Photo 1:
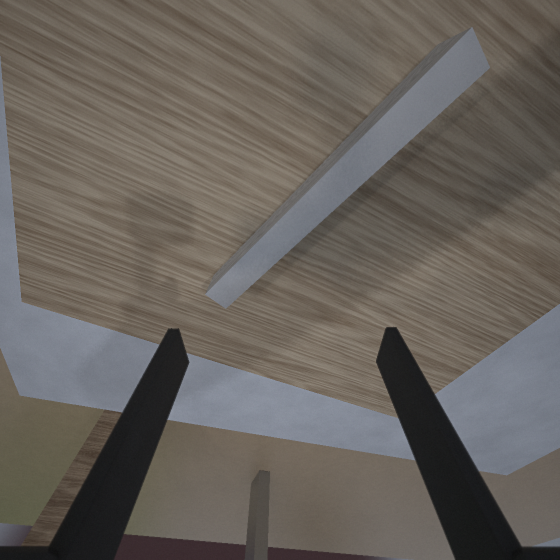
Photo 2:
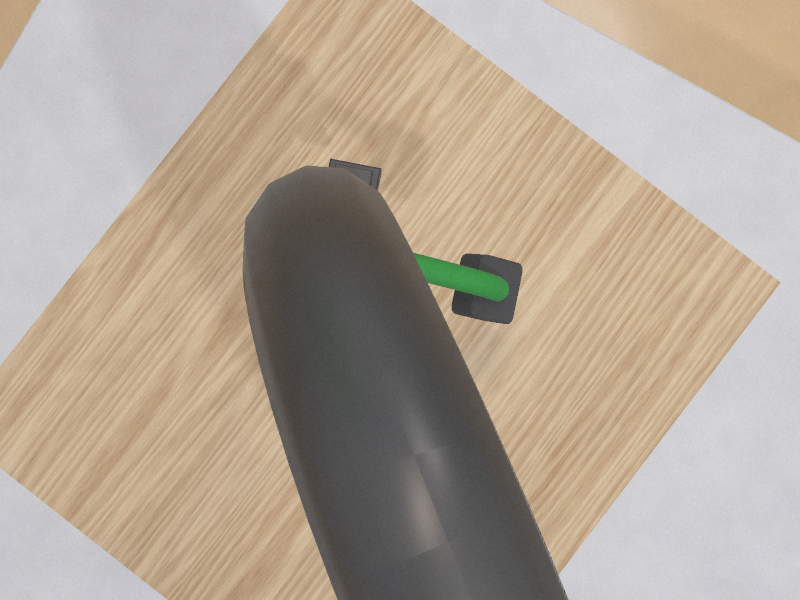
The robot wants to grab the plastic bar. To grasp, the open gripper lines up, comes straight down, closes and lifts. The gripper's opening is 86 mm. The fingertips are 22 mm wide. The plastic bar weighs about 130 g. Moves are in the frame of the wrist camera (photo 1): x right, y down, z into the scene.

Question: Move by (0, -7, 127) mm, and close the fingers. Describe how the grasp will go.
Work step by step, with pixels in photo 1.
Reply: Open fingertips: (236, 302) and (325, 302)
Their height above the table: 7 mm
Way in: clear.
Between the pads: nothing. They close 5 mm to the side of it.
Answer: The fingers miss it, and close on air.

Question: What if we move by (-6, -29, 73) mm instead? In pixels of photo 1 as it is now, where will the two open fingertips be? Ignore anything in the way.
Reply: (215, 279) and (332, 278)

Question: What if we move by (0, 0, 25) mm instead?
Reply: (202, 332) and (361, 331)

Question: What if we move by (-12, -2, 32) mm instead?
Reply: (185, 327) and (335, 326)

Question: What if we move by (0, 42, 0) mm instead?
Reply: (185, 438) and (379, 438)
